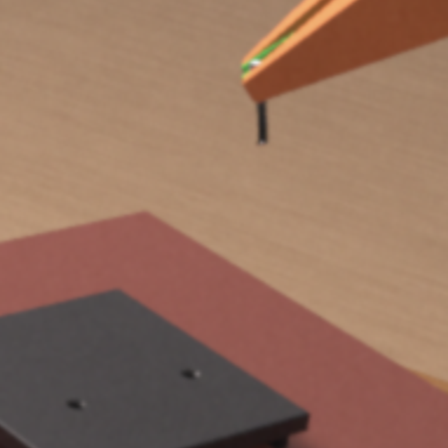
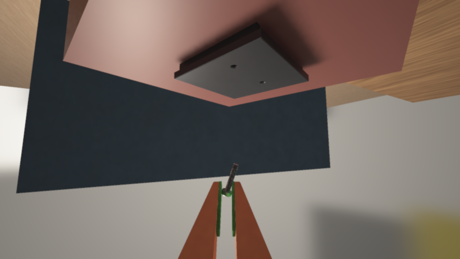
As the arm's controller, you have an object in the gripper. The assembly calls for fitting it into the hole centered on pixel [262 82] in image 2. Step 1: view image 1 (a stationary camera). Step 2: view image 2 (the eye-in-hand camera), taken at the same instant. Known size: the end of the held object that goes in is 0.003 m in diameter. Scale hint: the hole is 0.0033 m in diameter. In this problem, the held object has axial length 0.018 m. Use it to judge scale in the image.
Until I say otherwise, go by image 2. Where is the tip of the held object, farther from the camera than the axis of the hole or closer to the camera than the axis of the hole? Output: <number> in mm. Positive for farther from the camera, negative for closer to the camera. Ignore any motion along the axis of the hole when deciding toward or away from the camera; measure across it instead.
-35.9
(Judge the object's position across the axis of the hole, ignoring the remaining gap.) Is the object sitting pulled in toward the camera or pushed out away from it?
Pulled in toward the camera, 35.9 mm.
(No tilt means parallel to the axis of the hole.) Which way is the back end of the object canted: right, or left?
It's canted left.
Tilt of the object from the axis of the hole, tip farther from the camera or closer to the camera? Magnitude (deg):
Closer, 7 degrees
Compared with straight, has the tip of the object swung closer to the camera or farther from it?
closer
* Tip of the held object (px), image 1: [262, 144]
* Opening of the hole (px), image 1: [76, 404]
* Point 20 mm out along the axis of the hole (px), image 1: [86, 325]
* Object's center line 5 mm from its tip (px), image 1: [262, 121]
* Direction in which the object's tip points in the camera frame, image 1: [0.04, 0.97, 0.26]
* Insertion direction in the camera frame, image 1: [-0.08, 0.82, 0.56]
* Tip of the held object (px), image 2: [236, 163]
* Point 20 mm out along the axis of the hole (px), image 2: [263, 108]
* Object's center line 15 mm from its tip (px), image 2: [227, 189]
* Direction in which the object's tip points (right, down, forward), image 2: [0.32, -0.95, -0.05]
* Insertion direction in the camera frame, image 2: [0.00, -0.99, 0.11]
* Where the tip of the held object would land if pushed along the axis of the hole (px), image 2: [235, 60]
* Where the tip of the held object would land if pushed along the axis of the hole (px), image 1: [222, 379]
